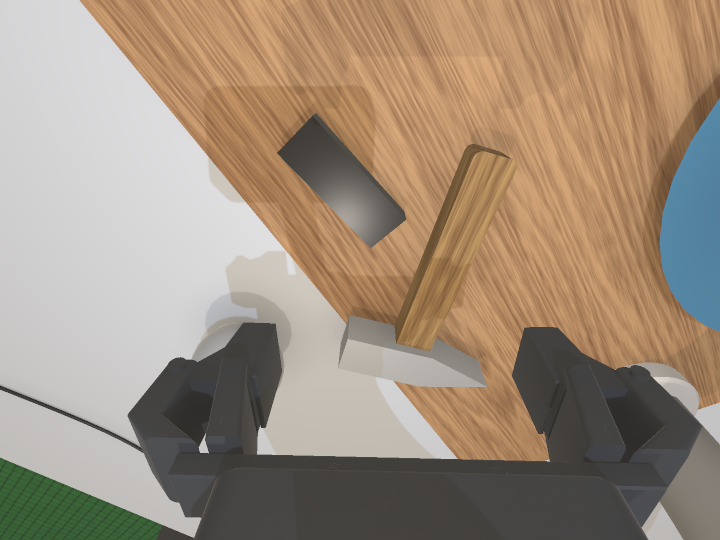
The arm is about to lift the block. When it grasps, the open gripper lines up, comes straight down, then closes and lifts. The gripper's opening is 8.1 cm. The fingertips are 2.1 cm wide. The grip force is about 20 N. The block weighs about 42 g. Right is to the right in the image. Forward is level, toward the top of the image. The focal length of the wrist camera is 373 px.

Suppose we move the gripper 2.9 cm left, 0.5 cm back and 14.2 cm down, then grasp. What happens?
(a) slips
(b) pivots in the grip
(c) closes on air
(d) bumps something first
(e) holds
d

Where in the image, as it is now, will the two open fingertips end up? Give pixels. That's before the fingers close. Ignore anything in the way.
[282, 214] and [400, 215]

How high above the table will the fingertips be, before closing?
1.4 cm
